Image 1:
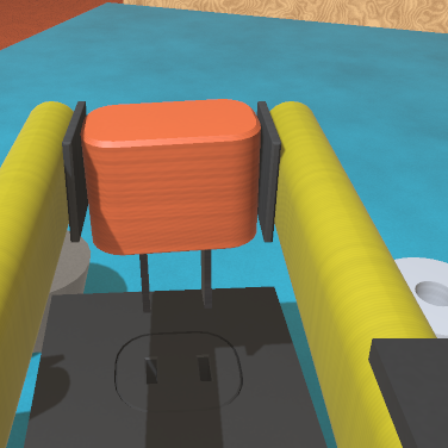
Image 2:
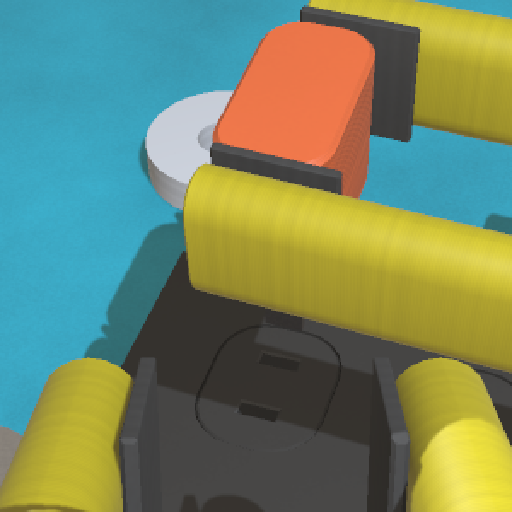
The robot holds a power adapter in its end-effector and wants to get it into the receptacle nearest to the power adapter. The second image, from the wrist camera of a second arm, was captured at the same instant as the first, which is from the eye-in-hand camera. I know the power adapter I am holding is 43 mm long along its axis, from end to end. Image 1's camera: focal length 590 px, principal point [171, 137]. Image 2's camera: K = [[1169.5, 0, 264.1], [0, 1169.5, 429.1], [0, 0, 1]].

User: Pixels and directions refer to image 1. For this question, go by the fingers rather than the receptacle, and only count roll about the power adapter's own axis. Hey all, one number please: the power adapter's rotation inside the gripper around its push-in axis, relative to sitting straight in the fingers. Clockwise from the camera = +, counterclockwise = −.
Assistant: -4°

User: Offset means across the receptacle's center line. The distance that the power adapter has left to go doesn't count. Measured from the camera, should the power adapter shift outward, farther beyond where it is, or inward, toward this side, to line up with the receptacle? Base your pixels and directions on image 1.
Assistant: Outward

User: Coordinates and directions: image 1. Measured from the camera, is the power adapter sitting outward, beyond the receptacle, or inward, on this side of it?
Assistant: Inward

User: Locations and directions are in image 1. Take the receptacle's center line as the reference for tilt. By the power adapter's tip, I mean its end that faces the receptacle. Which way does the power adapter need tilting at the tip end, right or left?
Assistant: Left

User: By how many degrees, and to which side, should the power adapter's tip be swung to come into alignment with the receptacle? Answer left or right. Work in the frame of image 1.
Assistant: 2 degrees, left
